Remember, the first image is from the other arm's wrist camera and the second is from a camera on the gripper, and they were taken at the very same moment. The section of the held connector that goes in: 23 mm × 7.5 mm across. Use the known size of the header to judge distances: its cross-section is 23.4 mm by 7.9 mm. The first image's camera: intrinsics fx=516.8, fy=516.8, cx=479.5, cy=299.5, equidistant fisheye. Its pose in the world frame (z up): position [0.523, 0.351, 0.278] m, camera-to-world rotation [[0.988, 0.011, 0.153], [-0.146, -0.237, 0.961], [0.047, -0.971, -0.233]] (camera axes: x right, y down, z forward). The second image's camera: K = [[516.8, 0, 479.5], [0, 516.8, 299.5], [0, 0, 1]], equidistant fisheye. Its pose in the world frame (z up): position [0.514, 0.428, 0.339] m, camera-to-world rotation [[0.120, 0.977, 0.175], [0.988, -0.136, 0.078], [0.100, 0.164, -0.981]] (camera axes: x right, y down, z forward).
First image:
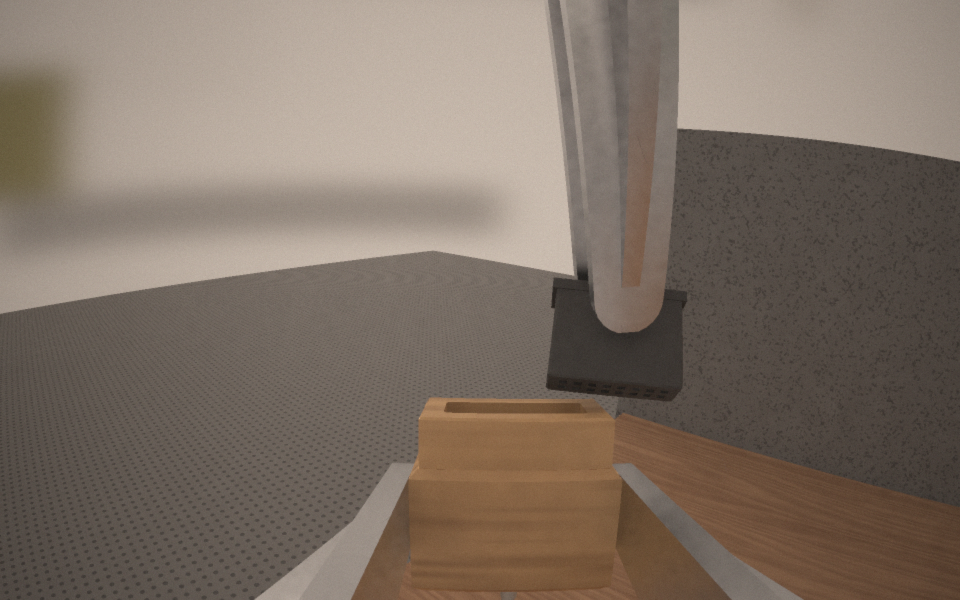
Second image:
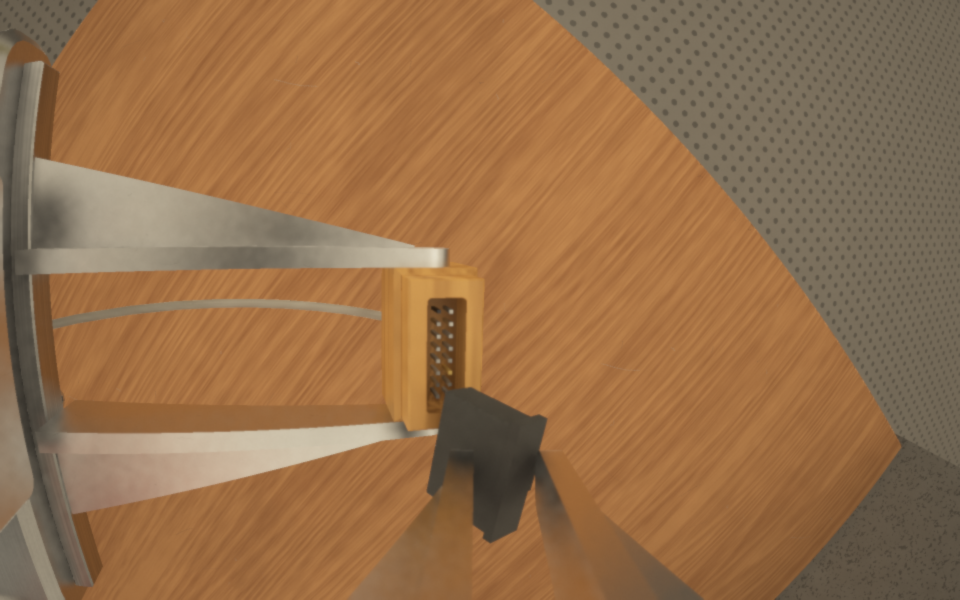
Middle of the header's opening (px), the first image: (515, 407)
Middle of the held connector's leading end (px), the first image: (613, 389)
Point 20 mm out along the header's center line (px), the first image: (517, 288)
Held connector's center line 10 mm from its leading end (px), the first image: (616, 336)
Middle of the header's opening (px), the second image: (446, 356)
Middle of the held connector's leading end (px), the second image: (447, 440)
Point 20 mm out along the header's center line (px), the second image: (476, 385)
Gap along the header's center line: 3.1 mm
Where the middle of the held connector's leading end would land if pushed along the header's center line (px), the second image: (444, 435)
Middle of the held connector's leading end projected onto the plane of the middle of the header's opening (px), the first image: (612, 407)

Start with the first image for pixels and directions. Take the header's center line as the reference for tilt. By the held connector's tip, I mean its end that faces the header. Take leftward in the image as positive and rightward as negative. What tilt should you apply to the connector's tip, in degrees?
-4°

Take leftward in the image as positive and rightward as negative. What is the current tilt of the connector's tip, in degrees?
4°

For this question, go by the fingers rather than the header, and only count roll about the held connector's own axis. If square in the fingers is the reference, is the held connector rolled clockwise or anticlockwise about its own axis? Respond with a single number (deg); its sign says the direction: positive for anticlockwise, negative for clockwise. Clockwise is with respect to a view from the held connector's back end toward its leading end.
-15

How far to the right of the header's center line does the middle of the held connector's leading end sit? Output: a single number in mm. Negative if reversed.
16.4

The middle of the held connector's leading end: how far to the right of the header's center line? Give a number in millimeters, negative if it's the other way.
16.4

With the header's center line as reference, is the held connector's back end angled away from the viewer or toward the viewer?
Away

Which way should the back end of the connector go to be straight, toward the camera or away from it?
Toward the camera, by 30°.

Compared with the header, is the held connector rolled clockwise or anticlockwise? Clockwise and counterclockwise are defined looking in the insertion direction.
Clockwise

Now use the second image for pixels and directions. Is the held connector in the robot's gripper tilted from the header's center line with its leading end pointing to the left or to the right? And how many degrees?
29 degrees left

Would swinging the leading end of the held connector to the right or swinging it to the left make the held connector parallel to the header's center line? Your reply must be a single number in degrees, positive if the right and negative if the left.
29

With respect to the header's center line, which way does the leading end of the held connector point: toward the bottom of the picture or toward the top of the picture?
Up

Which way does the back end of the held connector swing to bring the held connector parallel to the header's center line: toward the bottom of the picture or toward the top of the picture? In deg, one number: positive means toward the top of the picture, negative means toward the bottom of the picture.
9
